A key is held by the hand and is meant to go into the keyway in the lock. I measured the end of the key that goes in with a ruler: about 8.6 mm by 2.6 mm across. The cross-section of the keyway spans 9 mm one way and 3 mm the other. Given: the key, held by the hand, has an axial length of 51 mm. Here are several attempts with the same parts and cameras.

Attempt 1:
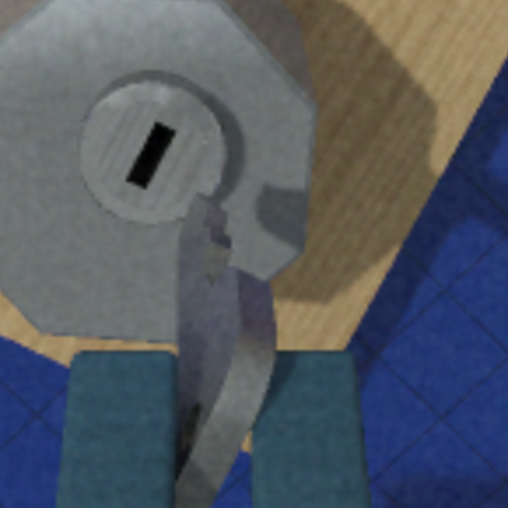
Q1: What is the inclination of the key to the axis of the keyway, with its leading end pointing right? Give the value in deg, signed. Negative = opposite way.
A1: -1

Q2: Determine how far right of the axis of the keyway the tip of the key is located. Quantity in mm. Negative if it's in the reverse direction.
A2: +7

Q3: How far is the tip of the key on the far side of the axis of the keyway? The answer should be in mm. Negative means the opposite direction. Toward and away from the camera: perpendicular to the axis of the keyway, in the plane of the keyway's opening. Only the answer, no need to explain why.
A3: +2

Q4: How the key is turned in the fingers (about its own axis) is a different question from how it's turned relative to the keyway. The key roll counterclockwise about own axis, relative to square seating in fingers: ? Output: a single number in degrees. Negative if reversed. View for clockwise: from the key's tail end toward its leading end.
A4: -26
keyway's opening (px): (151, 155)
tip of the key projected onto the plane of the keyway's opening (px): (203, 171)

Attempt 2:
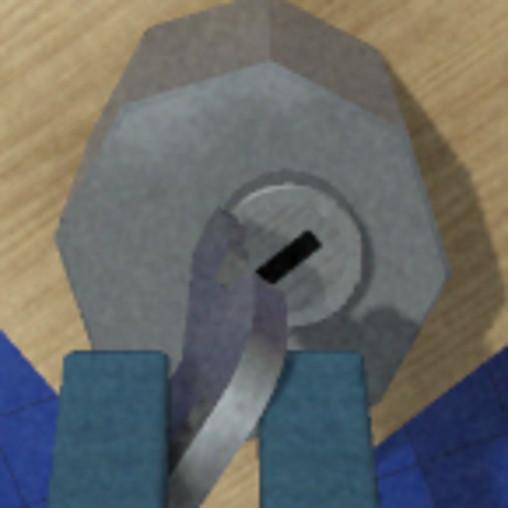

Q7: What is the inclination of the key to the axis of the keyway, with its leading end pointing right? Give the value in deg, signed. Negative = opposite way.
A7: 0

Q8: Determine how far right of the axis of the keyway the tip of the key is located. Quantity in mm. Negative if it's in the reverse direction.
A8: -8

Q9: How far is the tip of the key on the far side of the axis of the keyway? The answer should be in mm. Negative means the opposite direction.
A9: -9

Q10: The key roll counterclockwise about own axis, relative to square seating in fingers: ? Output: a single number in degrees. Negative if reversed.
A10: -32
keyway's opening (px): (289, 258)
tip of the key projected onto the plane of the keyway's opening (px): (223, 192)
